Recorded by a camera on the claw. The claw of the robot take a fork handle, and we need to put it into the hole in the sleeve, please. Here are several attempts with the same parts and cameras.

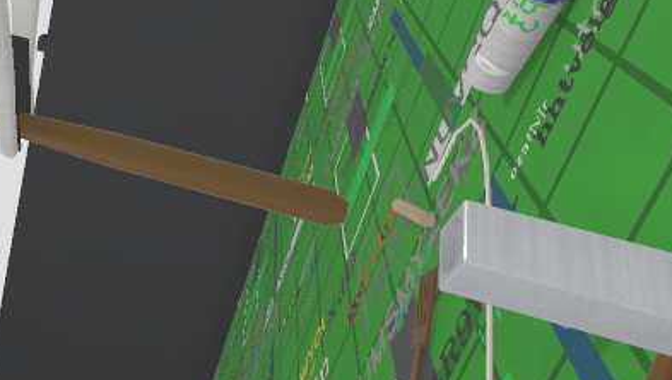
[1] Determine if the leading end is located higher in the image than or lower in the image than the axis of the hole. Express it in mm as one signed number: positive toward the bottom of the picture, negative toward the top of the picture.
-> -0.8
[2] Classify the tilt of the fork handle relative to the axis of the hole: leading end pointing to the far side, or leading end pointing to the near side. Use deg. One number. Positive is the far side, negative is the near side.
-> 0
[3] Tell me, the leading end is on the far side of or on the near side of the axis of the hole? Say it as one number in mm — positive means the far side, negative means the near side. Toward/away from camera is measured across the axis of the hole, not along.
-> -0.9
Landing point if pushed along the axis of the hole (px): [453, 241]
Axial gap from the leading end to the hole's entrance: 22.3 mm

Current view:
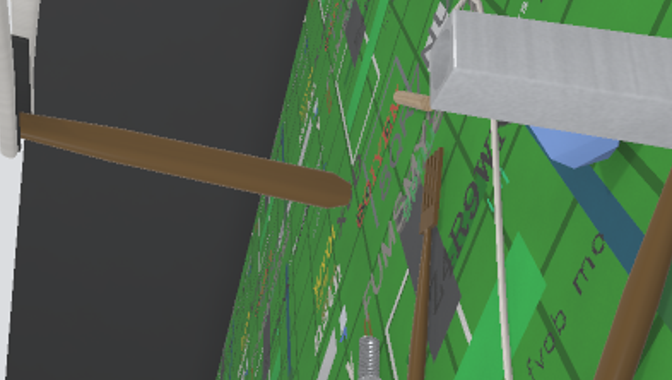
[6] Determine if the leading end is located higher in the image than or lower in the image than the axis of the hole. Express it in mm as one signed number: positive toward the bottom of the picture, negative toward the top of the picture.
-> 31.3
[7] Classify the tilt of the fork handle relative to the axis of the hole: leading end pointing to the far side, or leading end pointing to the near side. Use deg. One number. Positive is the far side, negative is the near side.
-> 0
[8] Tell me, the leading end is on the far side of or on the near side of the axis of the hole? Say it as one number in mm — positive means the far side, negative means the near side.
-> 11.2
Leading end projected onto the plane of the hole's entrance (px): [394, 203]
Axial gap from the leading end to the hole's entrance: 9.5 mm

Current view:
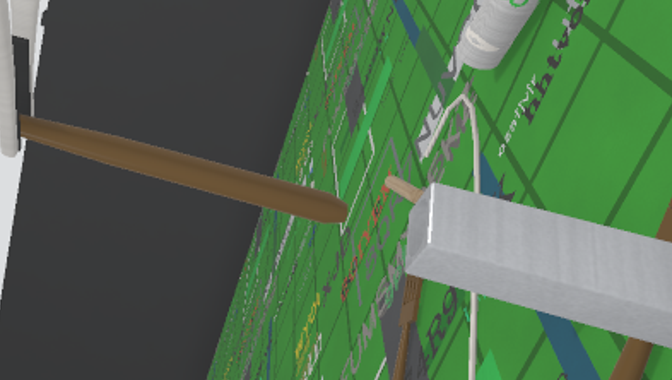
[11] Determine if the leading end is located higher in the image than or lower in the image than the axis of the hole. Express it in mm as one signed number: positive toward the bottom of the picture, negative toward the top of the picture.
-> 1.1
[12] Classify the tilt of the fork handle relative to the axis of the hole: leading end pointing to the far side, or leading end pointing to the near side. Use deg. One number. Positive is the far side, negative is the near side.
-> 0
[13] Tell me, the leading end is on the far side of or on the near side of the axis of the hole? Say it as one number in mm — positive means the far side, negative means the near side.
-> 2.6
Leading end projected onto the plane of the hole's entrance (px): [413, 231]
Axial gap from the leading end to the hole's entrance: 14.1 mm

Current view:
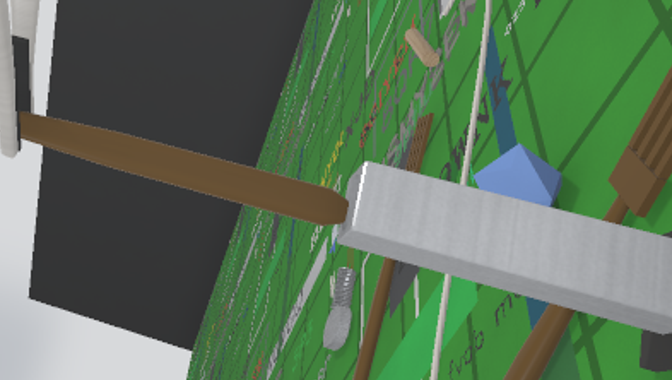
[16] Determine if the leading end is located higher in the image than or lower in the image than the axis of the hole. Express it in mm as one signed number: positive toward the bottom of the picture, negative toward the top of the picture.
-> 2.4
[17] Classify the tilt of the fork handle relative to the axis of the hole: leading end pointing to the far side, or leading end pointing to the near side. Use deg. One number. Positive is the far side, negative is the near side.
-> 0
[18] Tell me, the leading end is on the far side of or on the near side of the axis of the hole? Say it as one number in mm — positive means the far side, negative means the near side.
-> -0.8
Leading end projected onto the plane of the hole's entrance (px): [347, 212]
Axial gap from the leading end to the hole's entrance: 0.5 mm
